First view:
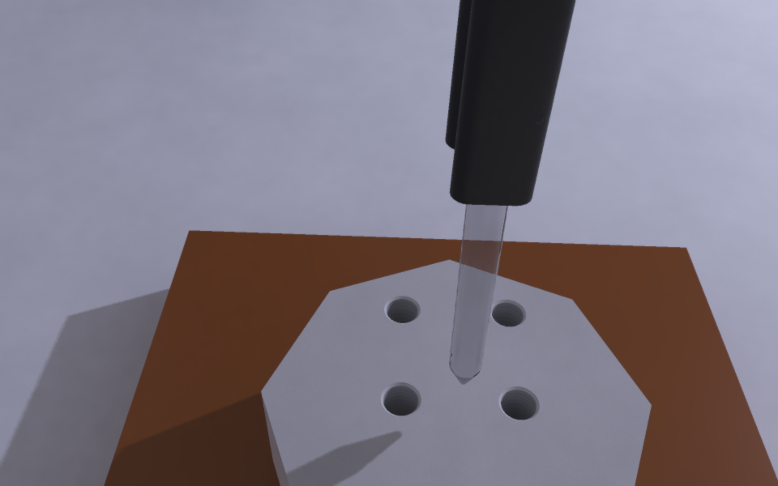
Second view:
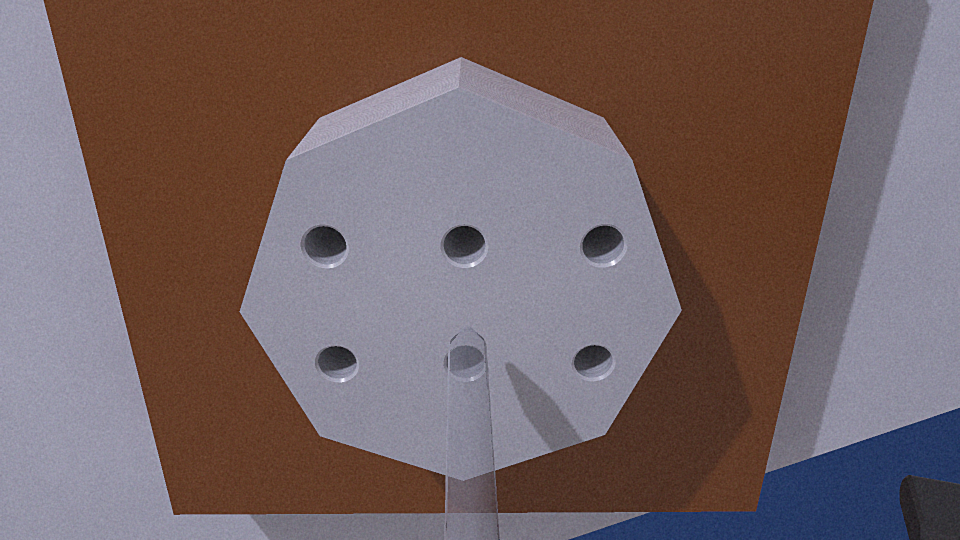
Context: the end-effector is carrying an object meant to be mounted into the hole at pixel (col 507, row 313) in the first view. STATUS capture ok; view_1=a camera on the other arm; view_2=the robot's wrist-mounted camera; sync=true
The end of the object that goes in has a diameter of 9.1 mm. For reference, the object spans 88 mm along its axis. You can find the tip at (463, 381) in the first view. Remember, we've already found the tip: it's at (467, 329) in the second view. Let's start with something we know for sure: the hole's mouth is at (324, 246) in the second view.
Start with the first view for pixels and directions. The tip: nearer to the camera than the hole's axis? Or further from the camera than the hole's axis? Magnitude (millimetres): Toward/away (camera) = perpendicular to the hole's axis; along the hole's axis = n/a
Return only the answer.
nearer, 38.3 mm
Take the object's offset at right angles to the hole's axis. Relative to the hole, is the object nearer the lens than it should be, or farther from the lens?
Nearer
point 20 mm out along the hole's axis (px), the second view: (307, 283)
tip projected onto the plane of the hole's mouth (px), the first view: (459, 403)
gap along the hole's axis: 10.9 mm
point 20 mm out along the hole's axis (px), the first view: (516, 270)
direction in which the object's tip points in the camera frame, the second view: [-0.03, -0.46, 0.89]
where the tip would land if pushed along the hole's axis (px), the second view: (467, 307)
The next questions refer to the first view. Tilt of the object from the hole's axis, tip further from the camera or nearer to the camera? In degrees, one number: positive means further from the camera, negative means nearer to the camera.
1
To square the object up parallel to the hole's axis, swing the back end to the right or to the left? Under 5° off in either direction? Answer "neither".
neither
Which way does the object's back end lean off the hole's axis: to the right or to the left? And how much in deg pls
left, 1°
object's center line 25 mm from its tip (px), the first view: (470, 325)
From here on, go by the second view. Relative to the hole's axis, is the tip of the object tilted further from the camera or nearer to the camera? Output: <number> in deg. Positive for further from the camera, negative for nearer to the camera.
-1
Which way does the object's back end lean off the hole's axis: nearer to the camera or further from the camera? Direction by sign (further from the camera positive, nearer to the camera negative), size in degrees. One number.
1
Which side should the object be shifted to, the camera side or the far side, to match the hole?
The camera side, 8.8 mm.
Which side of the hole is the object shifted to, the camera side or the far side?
The far side, 8.8 mm.
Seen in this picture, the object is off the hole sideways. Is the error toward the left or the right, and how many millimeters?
Toward the right, 38.5 mm
